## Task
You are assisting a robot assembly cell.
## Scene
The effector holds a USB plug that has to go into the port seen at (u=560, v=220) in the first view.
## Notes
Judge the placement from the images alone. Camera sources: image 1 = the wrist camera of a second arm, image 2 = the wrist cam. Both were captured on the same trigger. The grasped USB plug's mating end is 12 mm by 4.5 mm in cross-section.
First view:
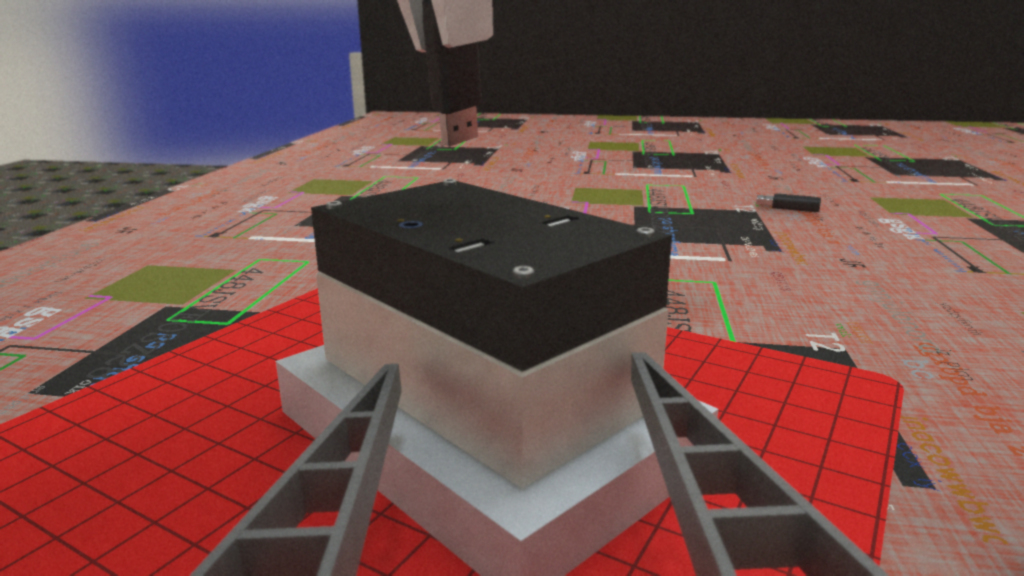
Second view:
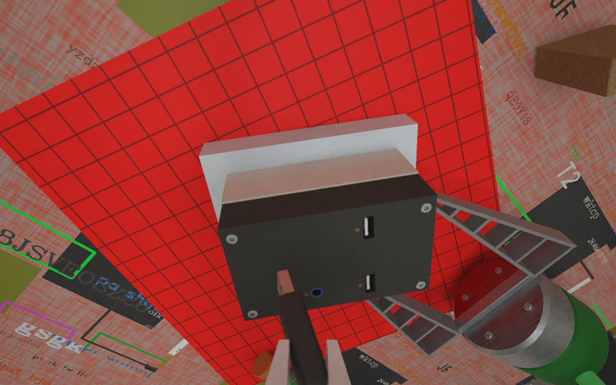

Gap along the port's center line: 20.1 mm
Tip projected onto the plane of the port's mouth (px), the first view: x=462, y=198
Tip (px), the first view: x=460, y=140
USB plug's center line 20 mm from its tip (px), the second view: x=295, y=321
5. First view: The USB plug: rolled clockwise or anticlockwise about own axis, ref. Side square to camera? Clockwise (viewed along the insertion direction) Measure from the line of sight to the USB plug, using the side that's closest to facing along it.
Anticlockwise
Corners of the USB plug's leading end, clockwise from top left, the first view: x=441, y=143, x=471, y=133, x=478, y=137, x=448, y=147
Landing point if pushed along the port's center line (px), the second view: x=280, y=249
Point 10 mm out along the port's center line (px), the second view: x=374, y=240
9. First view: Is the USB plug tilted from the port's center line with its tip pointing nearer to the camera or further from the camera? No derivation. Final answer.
Further
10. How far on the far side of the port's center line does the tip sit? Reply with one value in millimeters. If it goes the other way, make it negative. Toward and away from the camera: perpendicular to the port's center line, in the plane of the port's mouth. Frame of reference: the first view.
28.5
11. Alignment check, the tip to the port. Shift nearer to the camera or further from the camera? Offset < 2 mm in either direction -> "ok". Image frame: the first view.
Nearer
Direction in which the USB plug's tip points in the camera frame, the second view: [-0.30, -0.62, 0.73]
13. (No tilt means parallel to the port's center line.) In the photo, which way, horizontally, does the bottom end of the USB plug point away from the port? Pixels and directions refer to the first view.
Right
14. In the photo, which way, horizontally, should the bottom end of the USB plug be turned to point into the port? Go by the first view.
Left
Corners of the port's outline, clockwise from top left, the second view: x=362, y=217, x=373, y=215, x=374, y=237, x=363, y=239
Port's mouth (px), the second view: x=368, y=227
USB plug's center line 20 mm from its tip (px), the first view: x=455, y=81
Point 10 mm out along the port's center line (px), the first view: x=561, y=188
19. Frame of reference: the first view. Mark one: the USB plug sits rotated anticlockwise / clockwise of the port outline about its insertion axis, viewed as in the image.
clockwise
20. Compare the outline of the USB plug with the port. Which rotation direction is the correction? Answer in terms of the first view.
Counterclockwise
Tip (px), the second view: x=282, y=279
